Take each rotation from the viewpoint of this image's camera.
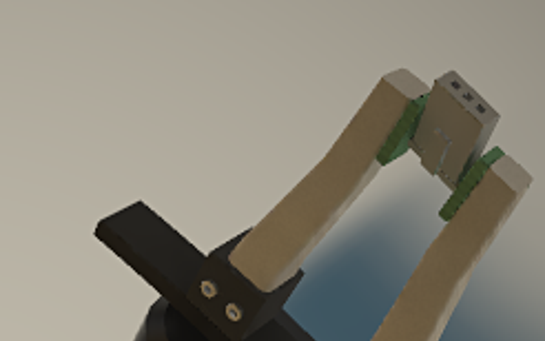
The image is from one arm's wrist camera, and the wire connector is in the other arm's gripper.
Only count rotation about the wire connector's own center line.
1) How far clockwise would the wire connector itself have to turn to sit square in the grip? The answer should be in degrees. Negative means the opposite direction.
-9
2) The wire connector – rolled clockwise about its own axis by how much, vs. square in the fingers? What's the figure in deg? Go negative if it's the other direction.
+9
